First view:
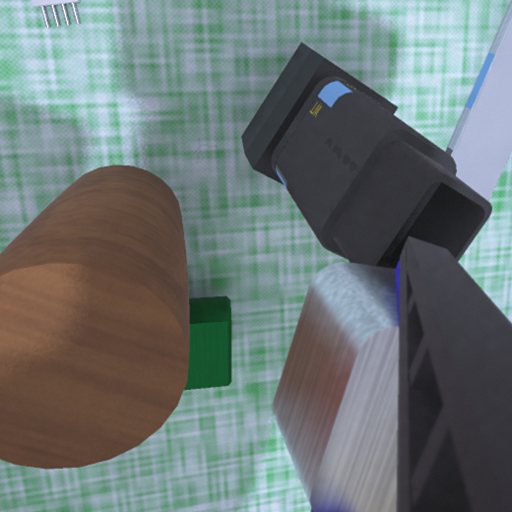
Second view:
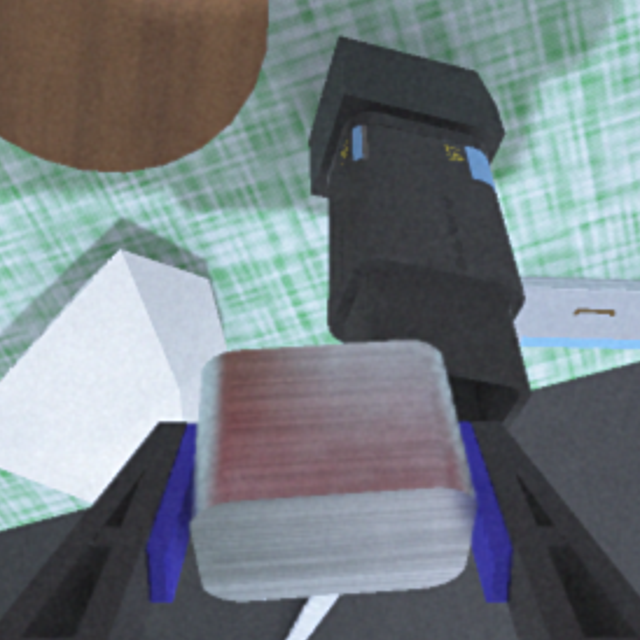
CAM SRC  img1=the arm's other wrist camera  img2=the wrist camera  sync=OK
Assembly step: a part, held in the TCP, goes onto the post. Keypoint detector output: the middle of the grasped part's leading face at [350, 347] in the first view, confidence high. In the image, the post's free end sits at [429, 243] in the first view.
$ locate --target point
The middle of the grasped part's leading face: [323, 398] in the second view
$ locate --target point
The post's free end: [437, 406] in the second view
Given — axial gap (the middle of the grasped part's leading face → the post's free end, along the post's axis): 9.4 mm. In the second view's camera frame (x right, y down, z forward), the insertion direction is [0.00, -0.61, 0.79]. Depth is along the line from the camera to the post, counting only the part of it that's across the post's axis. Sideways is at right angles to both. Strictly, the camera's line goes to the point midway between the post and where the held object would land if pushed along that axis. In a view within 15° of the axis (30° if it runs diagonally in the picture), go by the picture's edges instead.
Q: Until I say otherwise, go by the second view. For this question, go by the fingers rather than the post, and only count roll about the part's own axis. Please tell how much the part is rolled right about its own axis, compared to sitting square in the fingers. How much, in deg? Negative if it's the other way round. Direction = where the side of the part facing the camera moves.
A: 0
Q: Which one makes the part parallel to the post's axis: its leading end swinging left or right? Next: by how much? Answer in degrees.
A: Right, 4 deg
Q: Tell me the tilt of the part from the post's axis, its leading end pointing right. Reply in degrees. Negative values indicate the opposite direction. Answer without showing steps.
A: -4
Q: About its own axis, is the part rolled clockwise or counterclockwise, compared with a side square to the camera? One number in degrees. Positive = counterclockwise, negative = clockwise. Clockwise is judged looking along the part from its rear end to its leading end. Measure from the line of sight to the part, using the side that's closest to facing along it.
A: -3
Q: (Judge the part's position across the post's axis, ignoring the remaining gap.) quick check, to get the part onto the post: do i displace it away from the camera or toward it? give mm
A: away from the camera, 14.9 mm
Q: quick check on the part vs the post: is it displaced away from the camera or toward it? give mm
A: toward the camera, 14.9 mm
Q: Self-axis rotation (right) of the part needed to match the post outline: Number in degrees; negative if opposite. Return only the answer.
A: 16
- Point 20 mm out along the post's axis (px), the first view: [485, 303]
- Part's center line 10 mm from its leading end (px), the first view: [374, 383]
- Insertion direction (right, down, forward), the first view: [-0.37, -0.36, 0.86]
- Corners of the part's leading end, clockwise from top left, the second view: [196, 350], [446, 336], [431, 440], [213, 454]
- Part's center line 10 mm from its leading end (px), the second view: [328, 468]
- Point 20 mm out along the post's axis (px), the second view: [454, 533]
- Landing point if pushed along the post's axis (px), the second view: [323, 343]
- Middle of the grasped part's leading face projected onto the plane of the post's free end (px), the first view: [332, 315]
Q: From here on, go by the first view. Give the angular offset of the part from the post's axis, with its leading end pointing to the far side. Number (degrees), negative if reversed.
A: 2
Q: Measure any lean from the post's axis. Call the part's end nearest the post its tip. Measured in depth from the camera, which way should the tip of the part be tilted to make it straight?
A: Toward the camera
